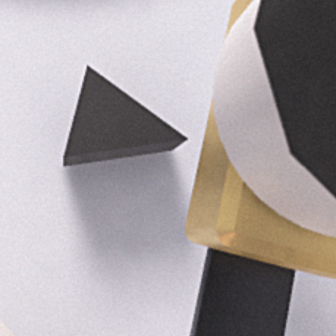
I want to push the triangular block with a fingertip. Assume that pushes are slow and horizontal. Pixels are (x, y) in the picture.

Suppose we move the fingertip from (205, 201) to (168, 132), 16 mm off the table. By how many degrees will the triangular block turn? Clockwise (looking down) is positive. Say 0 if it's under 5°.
-30
